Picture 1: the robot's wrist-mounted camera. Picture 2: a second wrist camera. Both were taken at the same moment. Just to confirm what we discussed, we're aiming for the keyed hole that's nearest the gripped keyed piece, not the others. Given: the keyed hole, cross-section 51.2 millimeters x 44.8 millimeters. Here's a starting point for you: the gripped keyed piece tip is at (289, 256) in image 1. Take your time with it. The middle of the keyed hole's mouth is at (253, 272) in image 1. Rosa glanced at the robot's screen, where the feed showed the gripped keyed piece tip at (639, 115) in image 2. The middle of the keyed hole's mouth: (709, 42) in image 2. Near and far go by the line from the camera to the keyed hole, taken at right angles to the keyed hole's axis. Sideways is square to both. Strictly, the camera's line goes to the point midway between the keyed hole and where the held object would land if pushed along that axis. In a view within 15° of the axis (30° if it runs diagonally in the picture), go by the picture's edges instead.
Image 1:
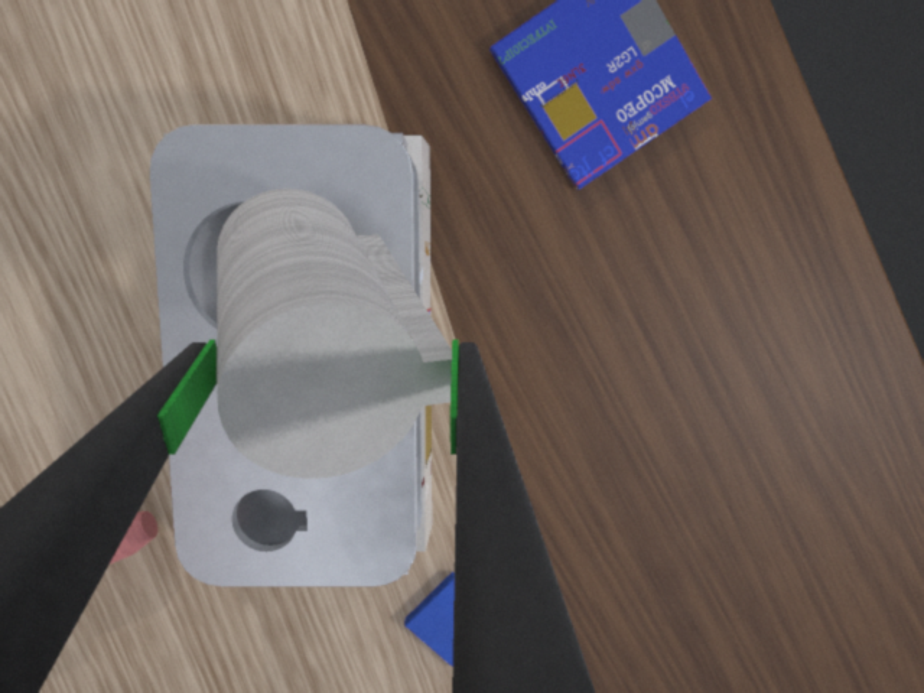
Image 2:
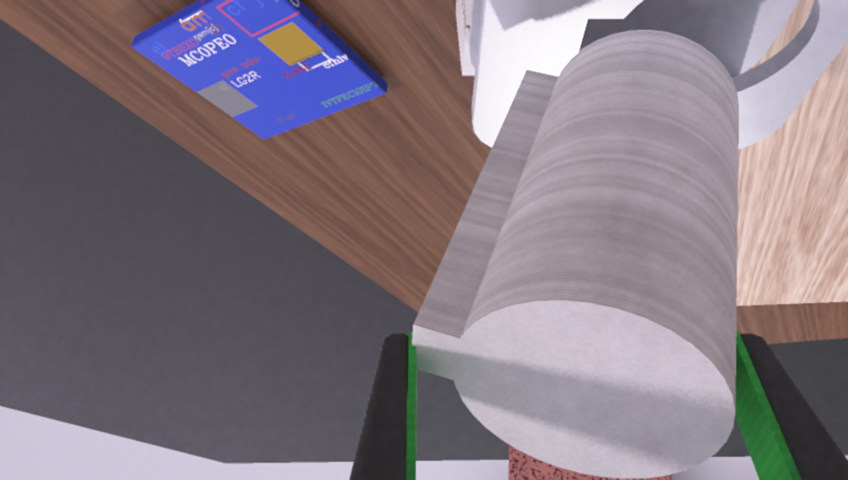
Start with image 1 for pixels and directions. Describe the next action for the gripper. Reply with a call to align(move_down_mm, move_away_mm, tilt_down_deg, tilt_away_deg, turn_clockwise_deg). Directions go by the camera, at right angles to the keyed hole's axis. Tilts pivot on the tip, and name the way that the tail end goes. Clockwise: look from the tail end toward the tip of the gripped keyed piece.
align(3.8, 16.7, -21, 18, 0)
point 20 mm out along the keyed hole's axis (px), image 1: (231, 274)
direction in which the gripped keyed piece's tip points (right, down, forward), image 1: [-0.31, -0.46, 0.83]
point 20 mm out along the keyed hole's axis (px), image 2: (725, 115)
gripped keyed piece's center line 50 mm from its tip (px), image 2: (609, 267)
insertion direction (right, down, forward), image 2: [0.00, -0.90, 0.44]
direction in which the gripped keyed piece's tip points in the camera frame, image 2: [0.31, -0.65, 0.69]
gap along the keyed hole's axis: 16 mm
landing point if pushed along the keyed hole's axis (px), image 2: (630, 58)
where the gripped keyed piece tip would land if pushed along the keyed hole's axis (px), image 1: (303, 255)
